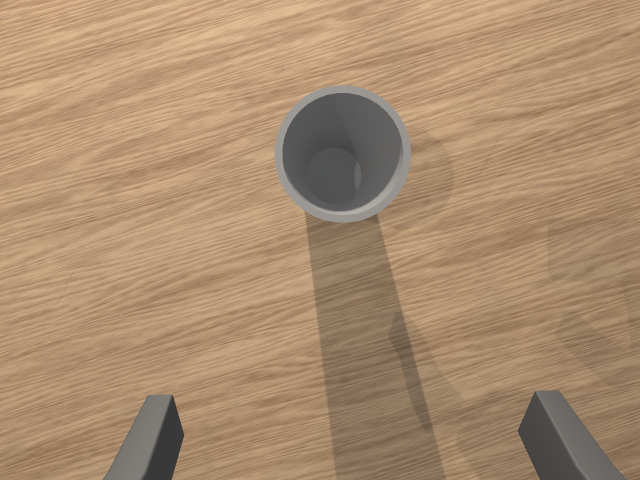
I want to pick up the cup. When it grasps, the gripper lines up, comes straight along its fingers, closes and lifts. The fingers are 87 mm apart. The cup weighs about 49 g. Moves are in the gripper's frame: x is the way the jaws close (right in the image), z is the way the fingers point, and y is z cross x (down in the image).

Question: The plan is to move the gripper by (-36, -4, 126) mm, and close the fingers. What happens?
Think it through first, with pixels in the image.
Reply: Open fingertips: (173, 187) and (346, 187)
Their height above the table: 71 mm
Way in: a finger hits the cup at (350, 221).
Answer: A finger hits the cup on the way in.

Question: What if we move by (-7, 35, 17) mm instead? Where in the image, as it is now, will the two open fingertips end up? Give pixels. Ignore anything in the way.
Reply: (190, 435) and (454, 432)

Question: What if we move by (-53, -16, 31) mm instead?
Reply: (12, 289) and (313, 287)

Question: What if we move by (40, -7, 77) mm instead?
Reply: (329, 232) and (544, 231)

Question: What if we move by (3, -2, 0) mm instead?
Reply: (188, 409) and (539, 405)

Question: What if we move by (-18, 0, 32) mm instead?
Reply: (148, 324) and (424, 322)

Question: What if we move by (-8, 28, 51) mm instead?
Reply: (206, 343) and (428, 341)
